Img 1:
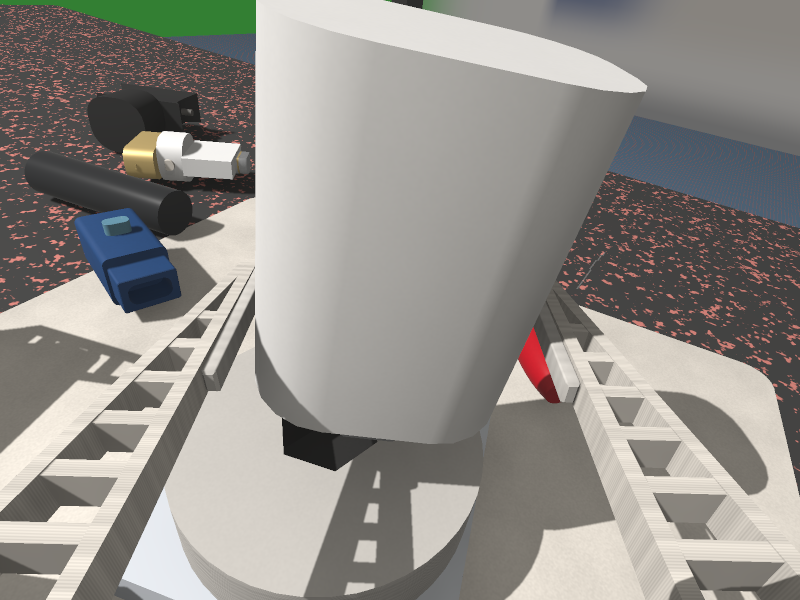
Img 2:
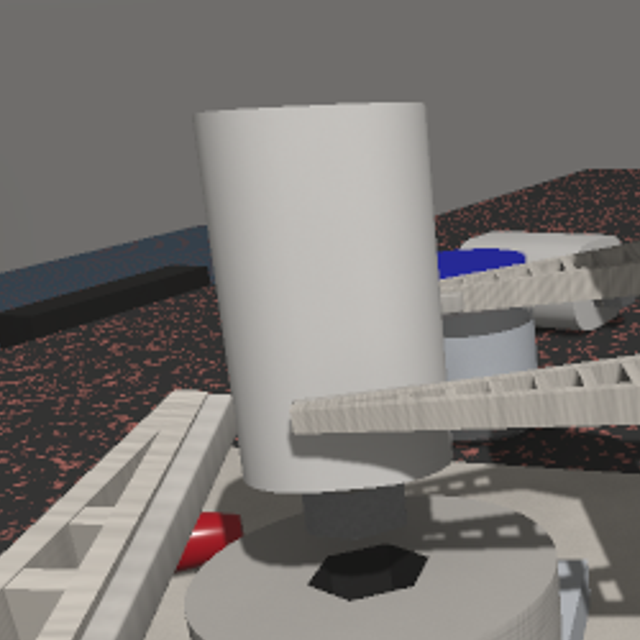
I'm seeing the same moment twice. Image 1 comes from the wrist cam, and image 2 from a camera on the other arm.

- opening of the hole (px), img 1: [328, 426]
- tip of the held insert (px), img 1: [369, 405]
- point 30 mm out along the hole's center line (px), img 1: [331, 338]
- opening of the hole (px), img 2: [369, 570]
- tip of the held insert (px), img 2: [358, 521]
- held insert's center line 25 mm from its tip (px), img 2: [345, 409]
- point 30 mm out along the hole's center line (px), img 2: [350, 438]
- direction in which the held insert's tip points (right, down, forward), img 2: [0.05, 0.95, 0.31]
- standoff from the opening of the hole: 7 mm
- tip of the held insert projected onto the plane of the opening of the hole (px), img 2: [362, 551]
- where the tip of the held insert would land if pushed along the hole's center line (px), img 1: [367, 424]

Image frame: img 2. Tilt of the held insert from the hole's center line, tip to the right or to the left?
left

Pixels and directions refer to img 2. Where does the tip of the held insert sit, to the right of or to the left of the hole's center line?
left

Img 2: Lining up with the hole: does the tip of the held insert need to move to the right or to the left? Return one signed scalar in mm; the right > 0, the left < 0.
+1

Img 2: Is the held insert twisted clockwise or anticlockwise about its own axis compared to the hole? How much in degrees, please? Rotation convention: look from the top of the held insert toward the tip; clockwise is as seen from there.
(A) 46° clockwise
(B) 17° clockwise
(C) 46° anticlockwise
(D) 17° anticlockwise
D

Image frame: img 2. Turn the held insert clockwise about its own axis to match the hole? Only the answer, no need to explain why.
yes

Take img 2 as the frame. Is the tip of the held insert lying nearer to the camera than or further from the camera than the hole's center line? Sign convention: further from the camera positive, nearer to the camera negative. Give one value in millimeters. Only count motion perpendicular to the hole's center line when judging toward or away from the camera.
+10

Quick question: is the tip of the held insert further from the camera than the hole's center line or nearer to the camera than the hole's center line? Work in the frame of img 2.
further

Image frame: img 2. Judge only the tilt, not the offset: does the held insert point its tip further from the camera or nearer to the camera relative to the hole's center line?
nearer

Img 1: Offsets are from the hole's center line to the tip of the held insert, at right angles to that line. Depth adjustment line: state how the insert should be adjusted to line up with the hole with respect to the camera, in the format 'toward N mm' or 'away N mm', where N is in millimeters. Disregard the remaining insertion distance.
toward 1 mm
